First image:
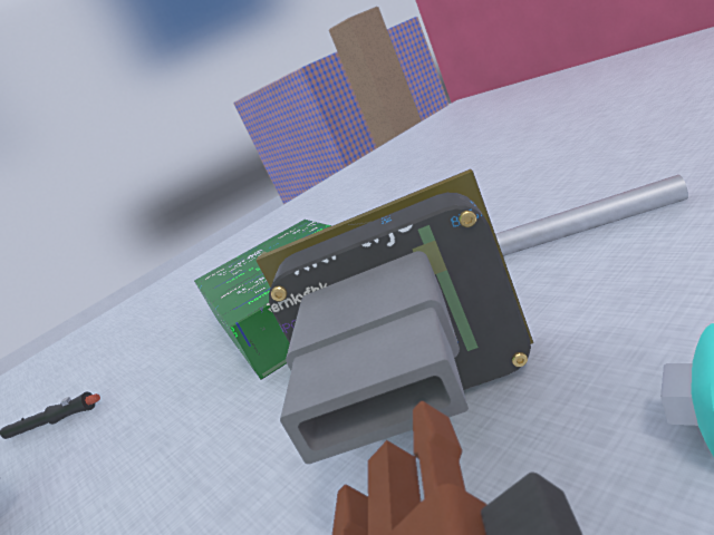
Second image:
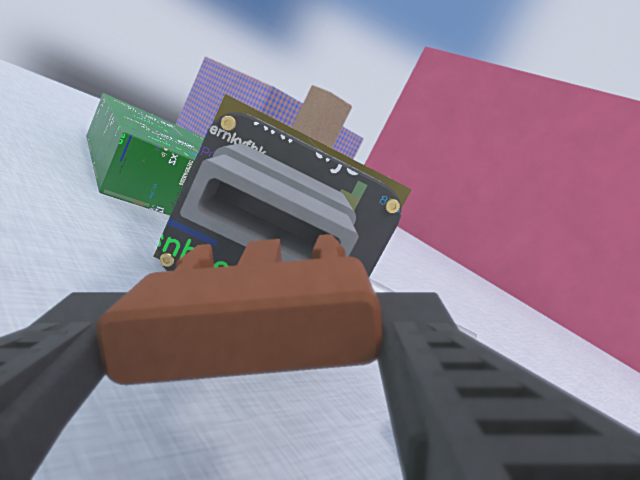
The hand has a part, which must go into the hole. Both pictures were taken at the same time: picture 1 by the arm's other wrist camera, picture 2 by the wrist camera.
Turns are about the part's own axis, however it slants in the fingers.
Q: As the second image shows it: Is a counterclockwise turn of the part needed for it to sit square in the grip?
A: no
